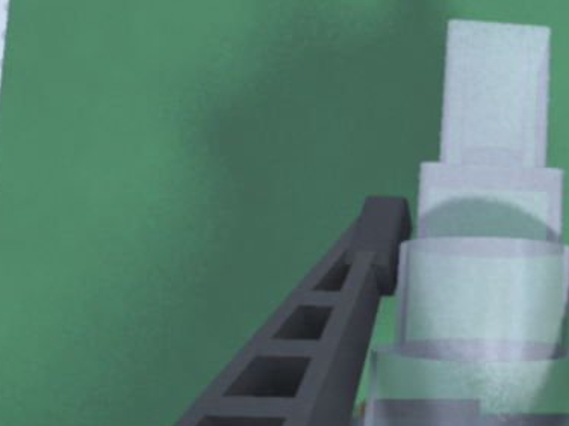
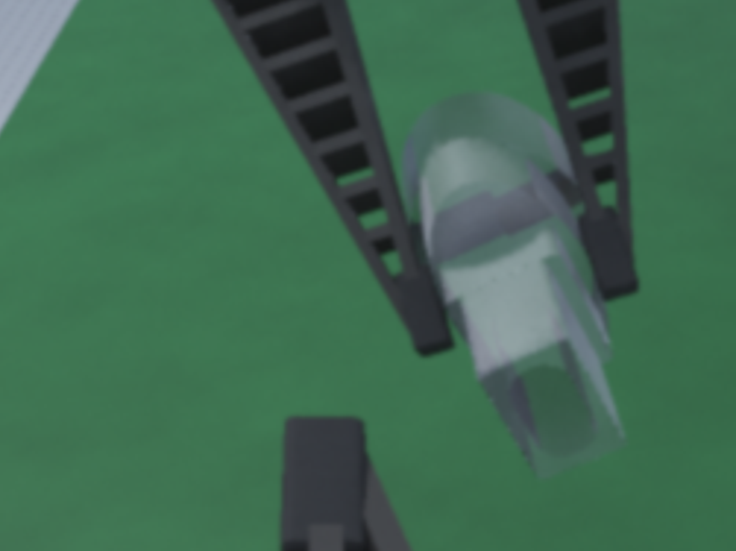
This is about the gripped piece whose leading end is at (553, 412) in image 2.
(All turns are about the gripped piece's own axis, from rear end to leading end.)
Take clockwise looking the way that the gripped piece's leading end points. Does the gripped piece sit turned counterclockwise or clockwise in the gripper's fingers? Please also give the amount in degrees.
clockwise, 9 degrees
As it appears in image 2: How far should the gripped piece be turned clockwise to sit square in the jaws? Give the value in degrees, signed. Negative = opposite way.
9
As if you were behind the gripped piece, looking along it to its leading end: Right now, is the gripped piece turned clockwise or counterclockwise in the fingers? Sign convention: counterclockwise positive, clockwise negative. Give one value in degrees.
-9
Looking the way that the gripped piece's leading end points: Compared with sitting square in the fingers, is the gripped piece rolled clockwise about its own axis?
yes
